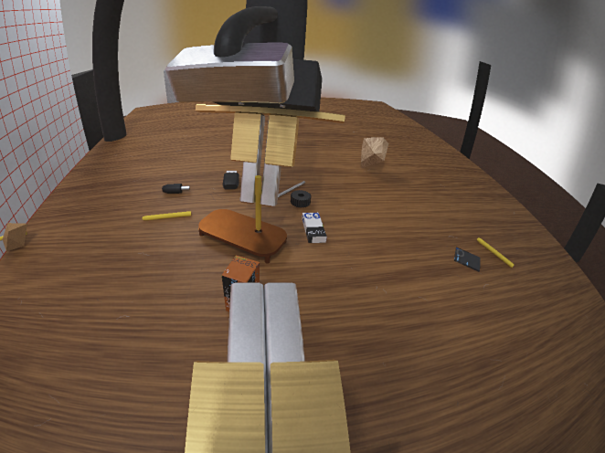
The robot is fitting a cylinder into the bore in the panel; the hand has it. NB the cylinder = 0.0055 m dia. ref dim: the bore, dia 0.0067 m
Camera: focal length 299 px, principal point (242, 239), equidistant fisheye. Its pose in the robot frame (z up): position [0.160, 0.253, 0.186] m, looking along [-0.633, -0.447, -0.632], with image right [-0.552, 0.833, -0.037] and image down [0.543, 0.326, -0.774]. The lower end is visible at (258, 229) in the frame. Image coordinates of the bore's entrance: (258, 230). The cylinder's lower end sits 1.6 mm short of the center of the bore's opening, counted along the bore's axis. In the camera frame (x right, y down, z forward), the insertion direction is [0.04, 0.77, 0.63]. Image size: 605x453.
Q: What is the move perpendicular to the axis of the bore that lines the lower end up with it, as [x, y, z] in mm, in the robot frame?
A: [-0.1, 0.0, 0.0]
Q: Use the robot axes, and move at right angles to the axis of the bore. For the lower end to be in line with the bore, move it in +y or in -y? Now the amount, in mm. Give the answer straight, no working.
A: 0.0 mm
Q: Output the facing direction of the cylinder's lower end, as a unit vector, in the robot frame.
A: [0.00, 0.00, -1.00]
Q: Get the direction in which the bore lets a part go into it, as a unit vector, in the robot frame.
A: [0.00, 0.00, -1.00]
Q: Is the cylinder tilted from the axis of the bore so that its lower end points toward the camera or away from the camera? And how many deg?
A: 0 degrees
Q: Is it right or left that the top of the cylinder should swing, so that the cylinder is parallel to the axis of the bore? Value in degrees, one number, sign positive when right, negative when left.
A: 0
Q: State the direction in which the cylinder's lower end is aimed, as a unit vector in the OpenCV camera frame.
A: [0.04, 0.77, 0.63]
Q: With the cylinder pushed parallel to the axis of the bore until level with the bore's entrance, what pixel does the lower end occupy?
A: (258, 230)
